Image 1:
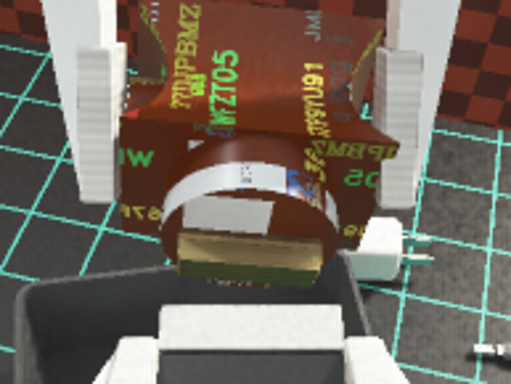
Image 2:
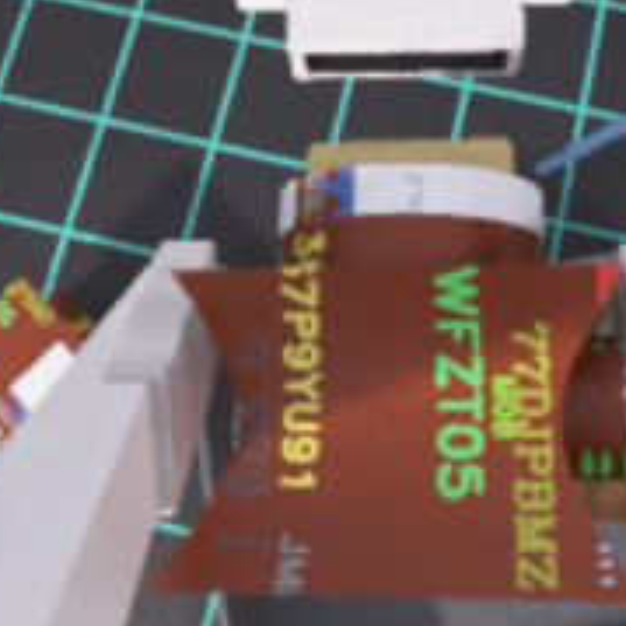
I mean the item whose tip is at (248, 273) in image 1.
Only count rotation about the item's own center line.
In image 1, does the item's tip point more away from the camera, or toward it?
toward

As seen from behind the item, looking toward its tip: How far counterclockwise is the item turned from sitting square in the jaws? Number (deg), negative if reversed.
7

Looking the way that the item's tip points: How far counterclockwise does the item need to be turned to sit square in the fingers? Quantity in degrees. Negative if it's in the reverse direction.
-7
